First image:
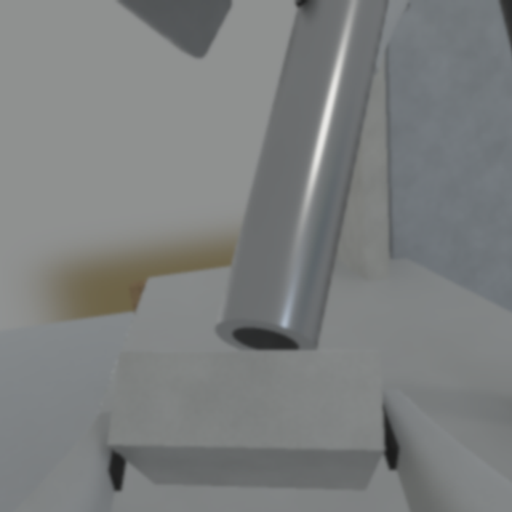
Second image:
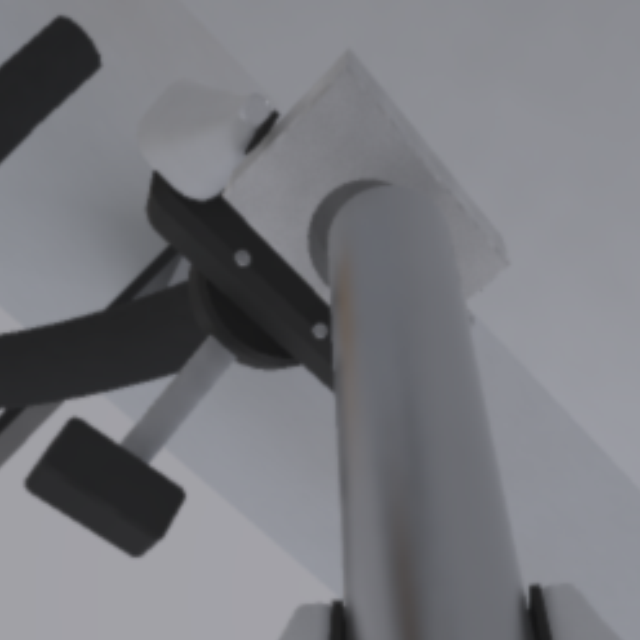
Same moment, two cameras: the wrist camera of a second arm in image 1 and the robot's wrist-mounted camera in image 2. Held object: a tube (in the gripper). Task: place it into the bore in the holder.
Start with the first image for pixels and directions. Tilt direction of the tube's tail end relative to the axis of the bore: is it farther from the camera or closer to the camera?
Closer
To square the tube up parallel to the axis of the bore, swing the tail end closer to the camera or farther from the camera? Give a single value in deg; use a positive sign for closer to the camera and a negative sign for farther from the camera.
-6.6
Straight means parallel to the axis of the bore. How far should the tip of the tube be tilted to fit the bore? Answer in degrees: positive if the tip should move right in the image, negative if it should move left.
+10.3°
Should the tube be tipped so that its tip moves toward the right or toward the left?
Its tip should move toward the right.
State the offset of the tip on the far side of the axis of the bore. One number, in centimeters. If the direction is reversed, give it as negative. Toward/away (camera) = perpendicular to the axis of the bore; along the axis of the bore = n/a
+0.70
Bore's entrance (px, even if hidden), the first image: (261, 379)
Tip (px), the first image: (265, 341)
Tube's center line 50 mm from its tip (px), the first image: (298, 196)
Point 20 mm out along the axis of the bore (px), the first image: (263, 315)
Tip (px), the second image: (390, 246)
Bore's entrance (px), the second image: (369, 244)
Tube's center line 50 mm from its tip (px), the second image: (405, 370)
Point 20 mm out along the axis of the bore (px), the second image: (369, 271)
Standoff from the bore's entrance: 1.52 cm
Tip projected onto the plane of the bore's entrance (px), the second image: (389, 226)
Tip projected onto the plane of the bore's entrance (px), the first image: (263, 388)
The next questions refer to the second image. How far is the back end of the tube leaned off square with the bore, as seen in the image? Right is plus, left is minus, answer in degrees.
3.2°
